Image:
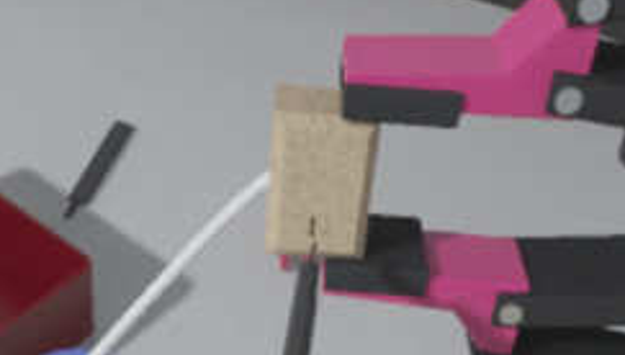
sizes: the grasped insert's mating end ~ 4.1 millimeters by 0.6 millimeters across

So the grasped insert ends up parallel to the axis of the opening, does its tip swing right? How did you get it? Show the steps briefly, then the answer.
Tip at [314, 251]
30 mm back along its center line: [299, 339]
If it were straight, that would be at [317, 342]
The difference has a component of 17.7 px left
At about 6.21 px/mm, that's 17.7 / 6.21 = 2.9 mm
Its rear end leans asin(2.9 / 30) = 6° that way, so its tip points right
Answer: No
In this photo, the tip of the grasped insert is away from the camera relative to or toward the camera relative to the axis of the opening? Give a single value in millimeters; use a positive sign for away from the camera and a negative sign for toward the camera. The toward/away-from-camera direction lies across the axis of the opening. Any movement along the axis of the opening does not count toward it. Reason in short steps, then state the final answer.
Tip at [314, 251], opening at [312, 226]
Gap along the axis ≈ 12.6 mm
Pushed straight in, it lands at [312, 219]
Its miss has a component of 7.5 px toward the camera
Scale that way ≈ 4.78 px/mm
Offset = 7.5 / 4.78 = 1.6 mm
Answer: -1.6
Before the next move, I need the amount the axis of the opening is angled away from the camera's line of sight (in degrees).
27 degrees
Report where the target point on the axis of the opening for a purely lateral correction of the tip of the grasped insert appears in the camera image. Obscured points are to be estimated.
[313, 258]
